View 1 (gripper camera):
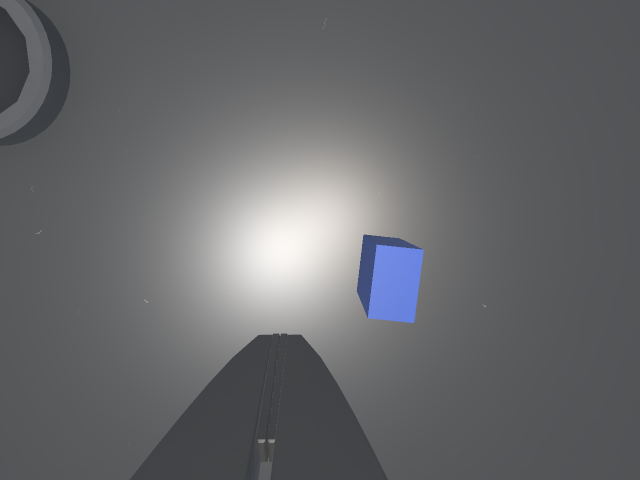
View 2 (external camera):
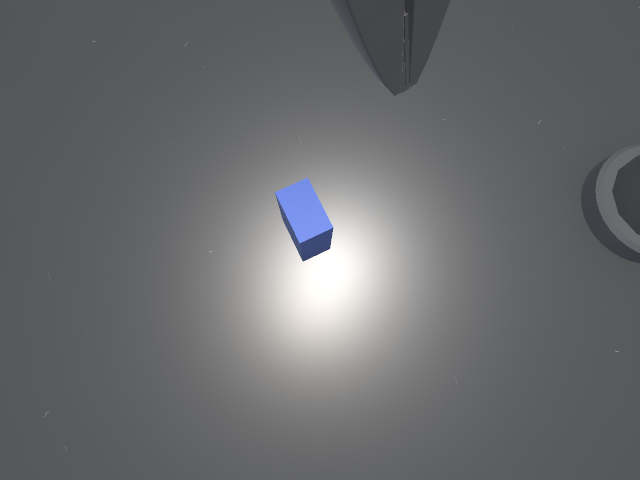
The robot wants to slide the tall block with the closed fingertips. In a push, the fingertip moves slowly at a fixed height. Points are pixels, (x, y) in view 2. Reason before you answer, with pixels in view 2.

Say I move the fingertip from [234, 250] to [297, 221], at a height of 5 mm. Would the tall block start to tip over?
Center of mass: [305, 223]
The push is 5 mm up, and the edge of the base is 13 mm past the center of mass.
Tipping takes table friction over about 2.6, and most tables have less.
Answer: No
